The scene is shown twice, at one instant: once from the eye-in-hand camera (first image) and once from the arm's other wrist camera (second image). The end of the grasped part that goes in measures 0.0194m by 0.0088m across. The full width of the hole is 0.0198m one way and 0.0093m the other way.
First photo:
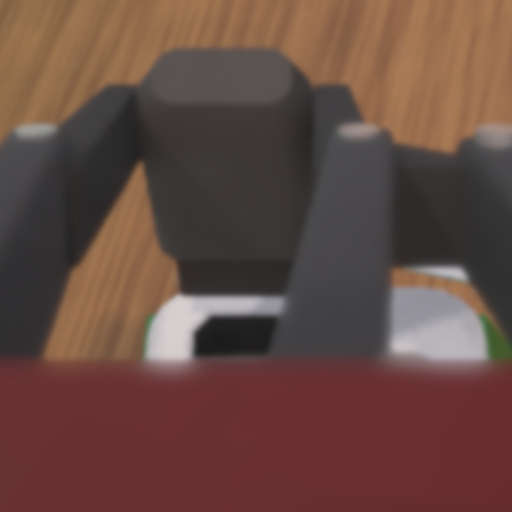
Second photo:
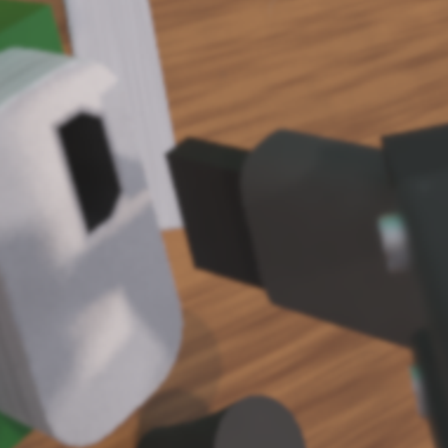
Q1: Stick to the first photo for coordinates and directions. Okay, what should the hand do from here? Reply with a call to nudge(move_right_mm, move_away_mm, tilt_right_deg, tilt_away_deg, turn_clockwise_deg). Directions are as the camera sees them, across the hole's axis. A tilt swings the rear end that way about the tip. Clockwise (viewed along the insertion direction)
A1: nudge(0.0, 0.2, 0, 0, 0)
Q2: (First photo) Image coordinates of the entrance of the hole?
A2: x=246, y=337
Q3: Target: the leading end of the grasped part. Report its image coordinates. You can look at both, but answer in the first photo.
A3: x=240, y=275
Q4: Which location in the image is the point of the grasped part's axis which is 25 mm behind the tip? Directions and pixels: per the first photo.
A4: x=232, y=194
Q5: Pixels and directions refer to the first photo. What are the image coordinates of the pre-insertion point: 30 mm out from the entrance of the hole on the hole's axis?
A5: x=238, y=253
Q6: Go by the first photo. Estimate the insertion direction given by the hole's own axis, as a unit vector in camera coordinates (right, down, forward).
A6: [0.00, 0.61, 0.79]
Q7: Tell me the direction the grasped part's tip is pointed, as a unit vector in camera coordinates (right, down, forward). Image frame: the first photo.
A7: [0.00, 0.61, 0.79]
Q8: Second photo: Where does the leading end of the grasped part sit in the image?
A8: x=197, y=196
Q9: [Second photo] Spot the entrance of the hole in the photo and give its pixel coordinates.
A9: x=92, y=168
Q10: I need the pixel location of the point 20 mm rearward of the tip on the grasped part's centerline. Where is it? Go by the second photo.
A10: x=305, y=224
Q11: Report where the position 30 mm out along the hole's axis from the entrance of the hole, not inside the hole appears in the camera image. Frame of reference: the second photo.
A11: x=234, y=205
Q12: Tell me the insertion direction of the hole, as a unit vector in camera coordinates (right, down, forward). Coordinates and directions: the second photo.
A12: [-0.73, -0.06, 0.68]
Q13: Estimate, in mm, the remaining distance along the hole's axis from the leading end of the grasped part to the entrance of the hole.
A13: 23 mm
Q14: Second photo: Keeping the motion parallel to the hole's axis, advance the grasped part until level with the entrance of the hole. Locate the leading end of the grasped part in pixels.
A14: x=91, y=168
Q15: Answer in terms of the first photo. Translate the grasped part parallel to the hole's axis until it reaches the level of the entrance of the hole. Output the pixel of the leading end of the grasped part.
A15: x=246, y=337
